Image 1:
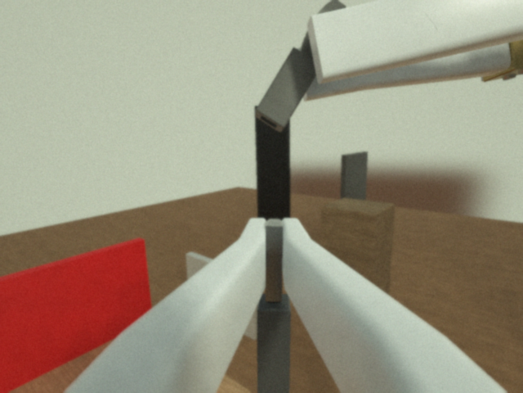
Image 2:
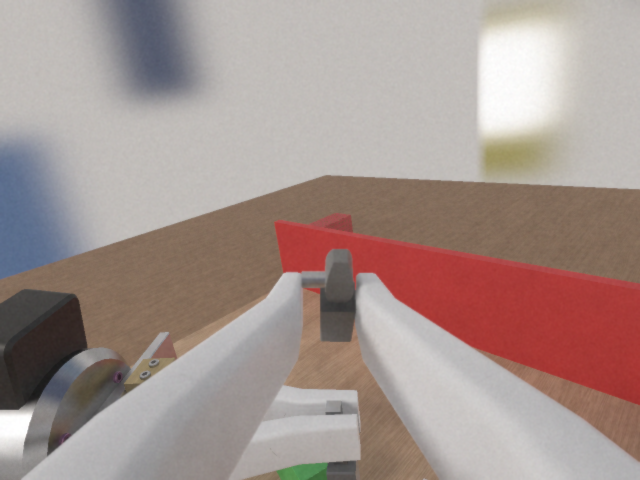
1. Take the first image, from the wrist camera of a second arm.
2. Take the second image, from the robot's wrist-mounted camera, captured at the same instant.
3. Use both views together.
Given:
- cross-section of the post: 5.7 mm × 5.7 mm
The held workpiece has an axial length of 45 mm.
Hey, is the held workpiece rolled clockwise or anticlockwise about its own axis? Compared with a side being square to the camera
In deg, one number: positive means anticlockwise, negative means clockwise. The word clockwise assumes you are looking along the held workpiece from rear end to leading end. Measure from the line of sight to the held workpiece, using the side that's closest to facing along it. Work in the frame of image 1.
-1

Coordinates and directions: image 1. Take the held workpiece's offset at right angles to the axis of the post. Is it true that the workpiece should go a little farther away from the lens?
No

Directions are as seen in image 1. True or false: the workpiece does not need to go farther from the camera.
True

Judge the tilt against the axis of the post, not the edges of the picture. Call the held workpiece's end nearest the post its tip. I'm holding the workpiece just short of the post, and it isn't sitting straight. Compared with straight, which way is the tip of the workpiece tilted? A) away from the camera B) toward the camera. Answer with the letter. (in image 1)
B

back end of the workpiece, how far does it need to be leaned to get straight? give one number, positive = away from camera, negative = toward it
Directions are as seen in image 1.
-11°

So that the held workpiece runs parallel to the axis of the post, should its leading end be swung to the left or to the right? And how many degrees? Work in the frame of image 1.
31 degrees right
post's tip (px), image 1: [274, 220]
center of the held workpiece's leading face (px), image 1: [268, 121]
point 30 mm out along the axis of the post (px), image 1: [274, 130]
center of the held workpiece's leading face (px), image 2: [335, 327]
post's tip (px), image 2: [332, 403]
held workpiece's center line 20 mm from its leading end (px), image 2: [337, 300]
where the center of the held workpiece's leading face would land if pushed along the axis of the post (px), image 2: [345, 399]
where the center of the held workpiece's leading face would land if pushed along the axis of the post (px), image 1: [268, 216]
